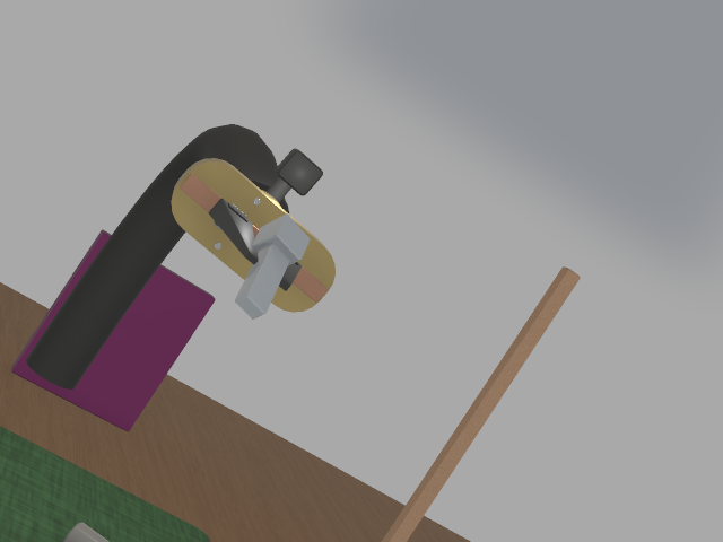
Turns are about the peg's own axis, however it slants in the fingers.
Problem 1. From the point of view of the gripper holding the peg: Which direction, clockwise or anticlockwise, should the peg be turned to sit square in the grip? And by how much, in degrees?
clockwise, 11 deg
